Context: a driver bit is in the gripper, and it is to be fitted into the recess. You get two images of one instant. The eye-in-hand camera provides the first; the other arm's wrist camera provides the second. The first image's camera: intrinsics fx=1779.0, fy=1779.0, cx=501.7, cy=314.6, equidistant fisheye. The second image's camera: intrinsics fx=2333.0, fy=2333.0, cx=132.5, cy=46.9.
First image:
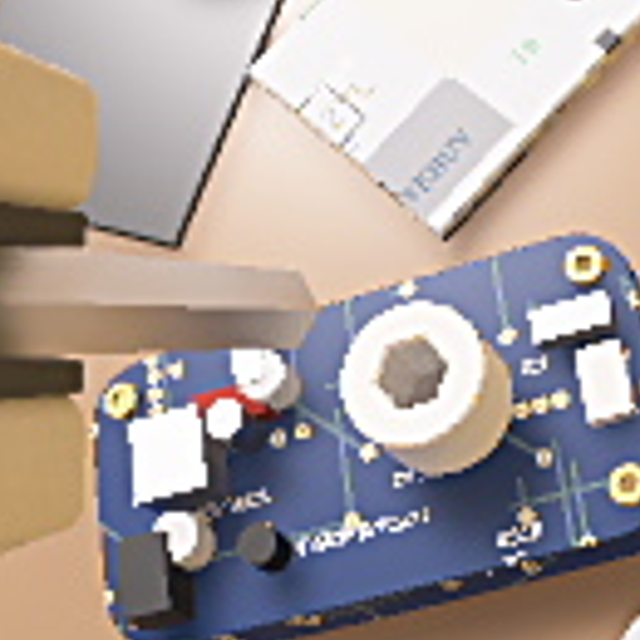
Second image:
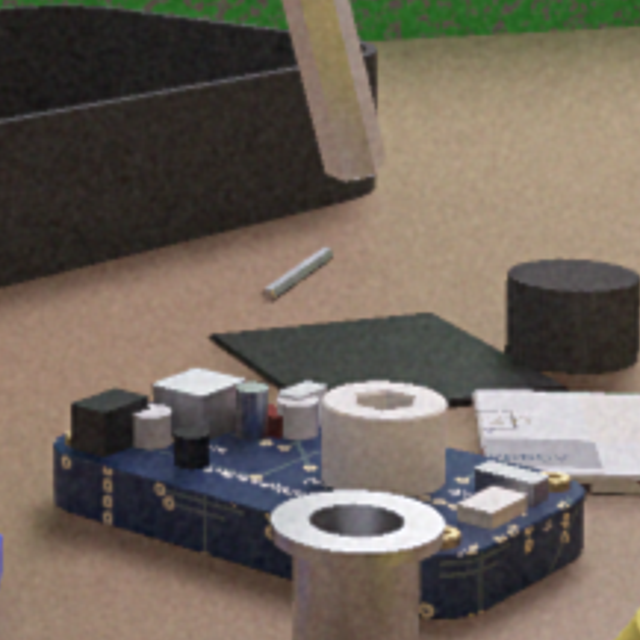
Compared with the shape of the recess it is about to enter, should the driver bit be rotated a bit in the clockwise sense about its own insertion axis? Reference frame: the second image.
No
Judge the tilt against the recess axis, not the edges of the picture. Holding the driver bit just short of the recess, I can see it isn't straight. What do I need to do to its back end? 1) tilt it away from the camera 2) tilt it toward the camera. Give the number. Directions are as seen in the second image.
1
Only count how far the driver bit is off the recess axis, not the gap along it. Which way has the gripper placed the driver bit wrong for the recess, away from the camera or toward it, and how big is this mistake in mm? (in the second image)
Toward the camera, 2.9 mm.
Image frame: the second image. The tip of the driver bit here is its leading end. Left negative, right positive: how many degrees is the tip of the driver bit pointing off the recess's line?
12.7°
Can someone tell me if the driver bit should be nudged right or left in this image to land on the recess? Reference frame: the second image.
It should be nudged right.
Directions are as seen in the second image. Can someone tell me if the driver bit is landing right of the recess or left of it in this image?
It's landing left of it.
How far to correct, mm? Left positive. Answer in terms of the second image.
-4.3 mm
